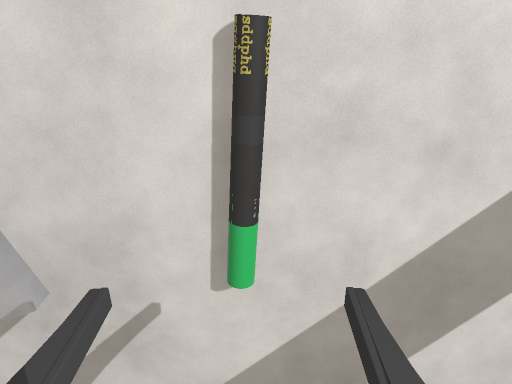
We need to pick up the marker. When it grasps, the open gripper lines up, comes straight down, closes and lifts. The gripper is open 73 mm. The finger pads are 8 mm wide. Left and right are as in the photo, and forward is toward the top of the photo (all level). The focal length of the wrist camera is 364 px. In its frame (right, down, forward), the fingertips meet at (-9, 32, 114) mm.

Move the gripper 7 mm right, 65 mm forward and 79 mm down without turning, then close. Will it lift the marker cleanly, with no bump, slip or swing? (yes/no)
no

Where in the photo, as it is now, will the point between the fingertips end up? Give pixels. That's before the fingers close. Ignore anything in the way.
(253, 58)
